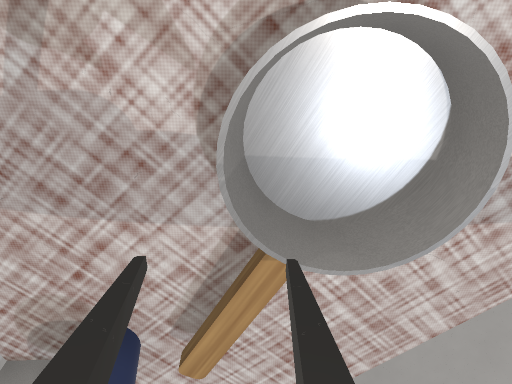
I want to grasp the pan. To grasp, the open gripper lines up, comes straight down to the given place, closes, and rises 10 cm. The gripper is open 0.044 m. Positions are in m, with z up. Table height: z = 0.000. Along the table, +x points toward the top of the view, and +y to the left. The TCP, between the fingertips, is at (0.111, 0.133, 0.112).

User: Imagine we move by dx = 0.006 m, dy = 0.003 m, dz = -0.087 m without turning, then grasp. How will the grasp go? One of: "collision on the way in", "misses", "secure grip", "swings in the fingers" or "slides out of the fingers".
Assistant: swings in the fingers

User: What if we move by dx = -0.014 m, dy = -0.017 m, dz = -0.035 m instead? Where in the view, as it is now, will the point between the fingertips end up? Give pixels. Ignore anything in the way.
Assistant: (265, 232)

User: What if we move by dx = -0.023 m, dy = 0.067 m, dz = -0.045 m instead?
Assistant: (82, 234)
